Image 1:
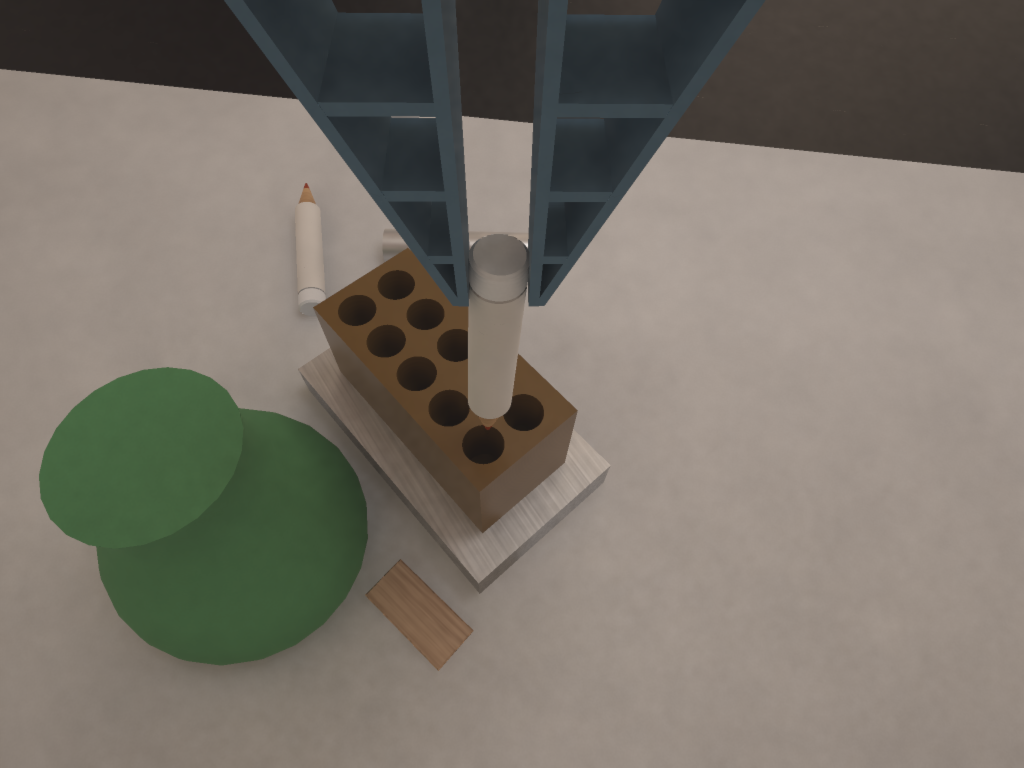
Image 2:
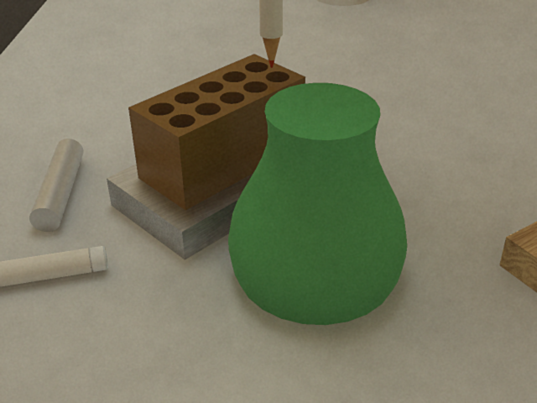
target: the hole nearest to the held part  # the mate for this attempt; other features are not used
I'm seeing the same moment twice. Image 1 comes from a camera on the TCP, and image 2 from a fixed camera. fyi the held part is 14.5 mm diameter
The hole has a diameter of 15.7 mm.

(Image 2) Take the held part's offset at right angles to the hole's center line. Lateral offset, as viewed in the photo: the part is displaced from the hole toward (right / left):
Left
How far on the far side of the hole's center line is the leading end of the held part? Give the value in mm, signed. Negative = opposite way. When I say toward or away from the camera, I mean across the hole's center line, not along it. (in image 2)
+1
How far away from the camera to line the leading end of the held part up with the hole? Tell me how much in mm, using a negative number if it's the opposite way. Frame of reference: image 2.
-1
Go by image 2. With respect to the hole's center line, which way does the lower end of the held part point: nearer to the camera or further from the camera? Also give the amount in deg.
Nearer, 2°
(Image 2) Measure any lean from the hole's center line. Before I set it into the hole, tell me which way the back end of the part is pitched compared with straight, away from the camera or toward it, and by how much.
Away from the camera by 2°
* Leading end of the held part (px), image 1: (487, 428)
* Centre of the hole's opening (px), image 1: (483, 444)
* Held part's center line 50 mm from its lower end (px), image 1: (492, 355)
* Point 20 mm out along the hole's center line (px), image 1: (482, 420)
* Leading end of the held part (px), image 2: (271, 67)
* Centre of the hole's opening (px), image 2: (277, 76)
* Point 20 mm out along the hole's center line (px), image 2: (277, 48)
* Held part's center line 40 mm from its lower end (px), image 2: (271, 7)
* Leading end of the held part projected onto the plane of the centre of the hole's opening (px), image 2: (271, 75)
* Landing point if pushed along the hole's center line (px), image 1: (487, 435)
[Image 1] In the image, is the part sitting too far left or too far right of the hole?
Right
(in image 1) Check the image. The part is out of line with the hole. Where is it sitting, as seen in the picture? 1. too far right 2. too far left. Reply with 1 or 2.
1
